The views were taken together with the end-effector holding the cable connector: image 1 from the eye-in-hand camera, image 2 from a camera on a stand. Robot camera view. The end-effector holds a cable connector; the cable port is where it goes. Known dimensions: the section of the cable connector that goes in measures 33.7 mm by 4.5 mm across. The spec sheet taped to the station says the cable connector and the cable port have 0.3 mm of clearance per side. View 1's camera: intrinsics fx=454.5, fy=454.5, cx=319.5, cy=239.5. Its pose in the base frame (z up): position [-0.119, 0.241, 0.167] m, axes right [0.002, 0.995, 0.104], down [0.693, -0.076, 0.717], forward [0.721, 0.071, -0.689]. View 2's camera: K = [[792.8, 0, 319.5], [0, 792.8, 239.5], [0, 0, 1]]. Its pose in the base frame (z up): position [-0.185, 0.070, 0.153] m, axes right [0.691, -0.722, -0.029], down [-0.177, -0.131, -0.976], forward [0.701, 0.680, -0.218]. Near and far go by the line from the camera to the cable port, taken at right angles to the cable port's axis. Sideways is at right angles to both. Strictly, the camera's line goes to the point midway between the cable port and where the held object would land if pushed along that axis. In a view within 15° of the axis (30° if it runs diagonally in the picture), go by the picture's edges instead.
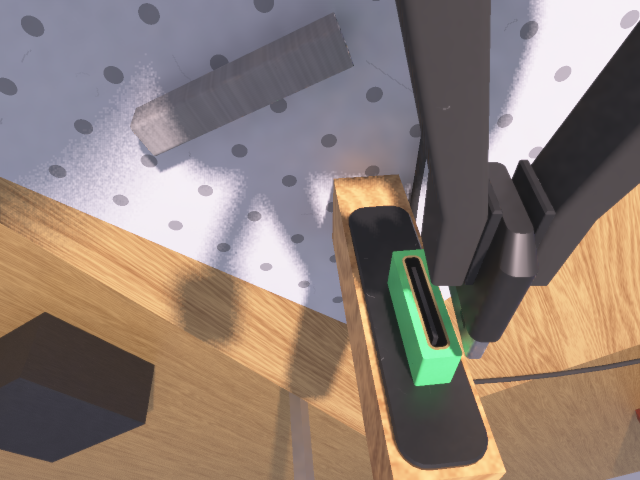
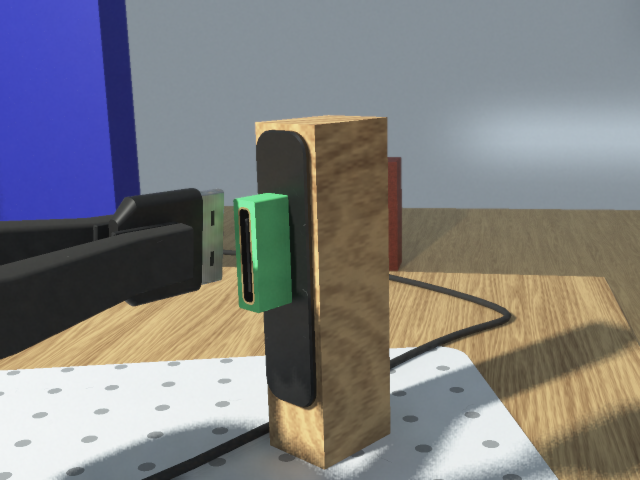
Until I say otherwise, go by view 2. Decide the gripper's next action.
Turn the cable connector 6° counterclockwise, as seen from its back end. Move the cable connector 9.7 mm down in the image and 5.3 mm toward the camera. Then slide it straight in.
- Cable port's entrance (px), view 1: [424, 298]
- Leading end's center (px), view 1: [460, 306]
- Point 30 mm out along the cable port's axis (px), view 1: [443, 230]
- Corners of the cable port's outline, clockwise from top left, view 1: [403, 258], [418, 256], [448, 346], [431, 347]
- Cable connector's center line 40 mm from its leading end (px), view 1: [502, 205]
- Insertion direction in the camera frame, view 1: [0.00, 0.69, 0.72]
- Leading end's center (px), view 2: [219, 234]
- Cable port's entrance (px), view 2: [246, 256]
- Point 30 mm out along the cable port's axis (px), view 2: [178, 273]
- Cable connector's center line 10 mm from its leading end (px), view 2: [197, 239]
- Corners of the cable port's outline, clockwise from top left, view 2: [239, 208], [248, 210], [253, 303], [244, 300]
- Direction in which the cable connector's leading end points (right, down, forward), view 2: [0.70, -0.16, 0.70]
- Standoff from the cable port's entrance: 5.4 mm
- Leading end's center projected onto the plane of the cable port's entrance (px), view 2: [231, 232]
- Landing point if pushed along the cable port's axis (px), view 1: [456, 317]
